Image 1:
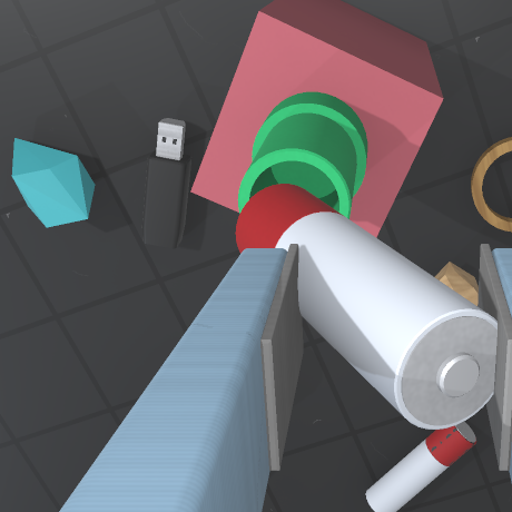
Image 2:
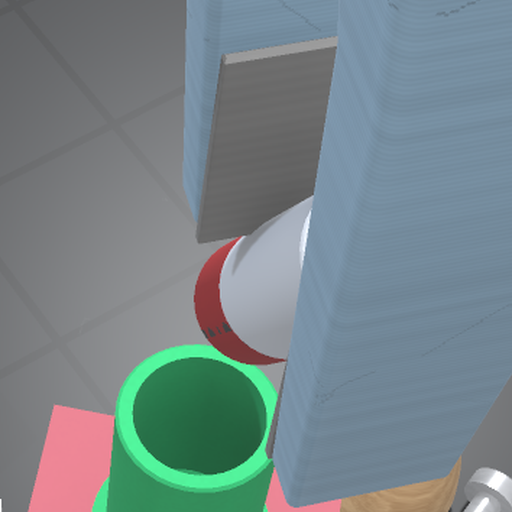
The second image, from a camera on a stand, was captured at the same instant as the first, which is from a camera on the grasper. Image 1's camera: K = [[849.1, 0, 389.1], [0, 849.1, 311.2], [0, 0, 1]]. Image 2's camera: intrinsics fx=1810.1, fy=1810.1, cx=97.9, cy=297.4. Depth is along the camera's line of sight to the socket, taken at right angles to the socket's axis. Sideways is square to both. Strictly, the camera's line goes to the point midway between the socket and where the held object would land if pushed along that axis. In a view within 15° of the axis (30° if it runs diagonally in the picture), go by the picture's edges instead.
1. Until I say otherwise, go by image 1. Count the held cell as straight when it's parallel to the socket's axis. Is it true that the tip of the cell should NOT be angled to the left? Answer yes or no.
yes

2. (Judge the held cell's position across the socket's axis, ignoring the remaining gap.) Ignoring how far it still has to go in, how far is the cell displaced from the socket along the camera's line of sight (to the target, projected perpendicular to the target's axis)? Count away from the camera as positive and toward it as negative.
-4.1 mm

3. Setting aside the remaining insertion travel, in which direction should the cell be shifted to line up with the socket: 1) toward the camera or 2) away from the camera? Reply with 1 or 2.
2
